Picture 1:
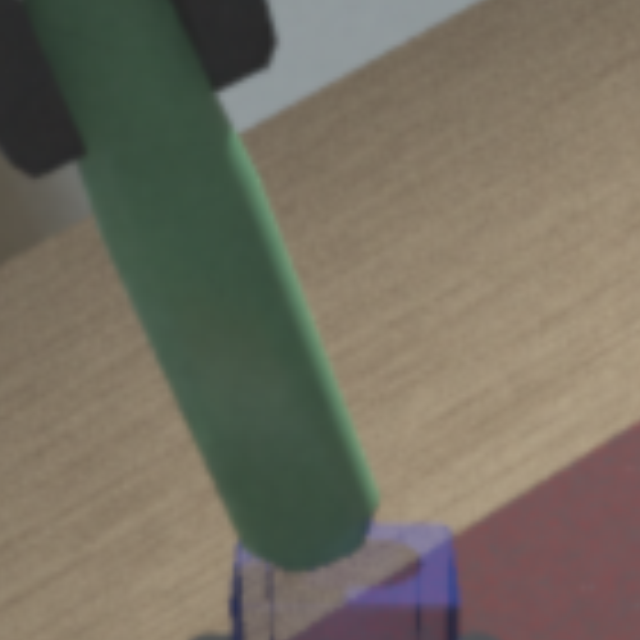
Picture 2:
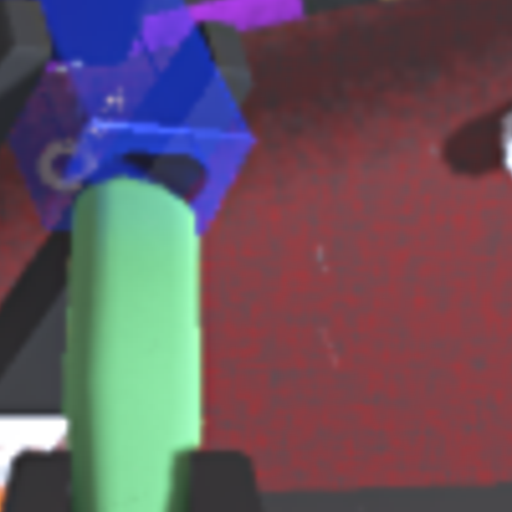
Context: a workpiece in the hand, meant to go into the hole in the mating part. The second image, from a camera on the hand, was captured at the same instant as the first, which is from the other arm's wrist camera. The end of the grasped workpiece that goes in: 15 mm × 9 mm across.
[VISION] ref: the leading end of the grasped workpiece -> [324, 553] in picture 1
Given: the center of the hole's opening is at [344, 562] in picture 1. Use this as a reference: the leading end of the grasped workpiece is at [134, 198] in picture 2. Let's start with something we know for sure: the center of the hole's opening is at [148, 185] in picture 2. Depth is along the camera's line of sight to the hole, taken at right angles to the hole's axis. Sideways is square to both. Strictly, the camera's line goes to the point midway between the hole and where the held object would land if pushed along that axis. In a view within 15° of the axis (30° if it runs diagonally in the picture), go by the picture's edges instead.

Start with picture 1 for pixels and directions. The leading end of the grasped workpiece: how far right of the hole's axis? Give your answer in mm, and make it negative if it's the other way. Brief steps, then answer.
Leading end at [324, 553], hole at [344, 562]
Gap along the axis ≈ 1.6 mm
Pushed straight in, it lands at [324, 566]
Its miss has a component of 20.1 px left
Scale that way ≈ 9.7 px/mm
Offset = 20.1 / 9.7 = 2.1 mm
=> -2.1

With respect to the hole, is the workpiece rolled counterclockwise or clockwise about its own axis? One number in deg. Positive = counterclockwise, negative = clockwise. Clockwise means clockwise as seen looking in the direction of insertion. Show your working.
Across its leading end, its midline runs from [283, 567] to [365, 539]
Matched to the hole, that would run from [283, 566] to [365, 540]
So it's rolled about 2° counterclockwise
=> 2

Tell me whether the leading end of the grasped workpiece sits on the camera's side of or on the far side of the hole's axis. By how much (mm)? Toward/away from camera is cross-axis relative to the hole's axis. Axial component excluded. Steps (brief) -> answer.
Picture 1: leading end at [324, 553], hole at [344, 562]
Picture 2: leading end at [134, 198], hole at [148, 185]
Let g be the gap along the axis, d the offset away from picture 1's camera, and s the offset to the right in picture 1
s ≈ -2.1 mm
In picture 1 it looks 0.9 mm out along the axis: 0.86 g + 0.5 d = 0.9
In picture 2 it looks 0.8 mm out along the axis: 0.74 g - 0.52 d + 0.43 s = 0.8
Solving: g = 1.6 mm, d = -1.0 mm
=> 1.0 mm to the camera's side

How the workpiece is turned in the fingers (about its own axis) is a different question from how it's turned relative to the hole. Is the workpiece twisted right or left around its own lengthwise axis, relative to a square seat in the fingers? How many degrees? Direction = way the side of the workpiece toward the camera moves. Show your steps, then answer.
Across its leading end, its midline runs from [283, 567] to [365, 539]
Square in the fingers, that would run from [285, 572] to [362, 533]
So it's rolled about 18° left
=> 18 deg left

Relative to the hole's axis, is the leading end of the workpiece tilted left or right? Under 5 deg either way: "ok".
Right

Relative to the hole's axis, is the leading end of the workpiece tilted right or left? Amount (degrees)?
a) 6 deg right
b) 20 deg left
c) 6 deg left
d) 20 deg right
d
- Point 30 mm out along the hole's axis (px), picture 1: [344, 275]
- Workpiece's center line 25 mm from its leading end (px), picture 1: [230, 330]
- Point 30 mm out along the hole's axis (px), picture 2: [231, 368]
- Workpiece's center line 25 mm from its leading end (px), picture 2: [132, 338]
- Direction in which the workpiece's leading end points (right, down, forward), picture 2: [0.05, -0.76, 0.65]
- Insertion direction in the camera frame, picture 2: [-0.27, -0.80, 0.53]
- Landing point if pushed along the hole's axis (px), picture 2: [130, 189]
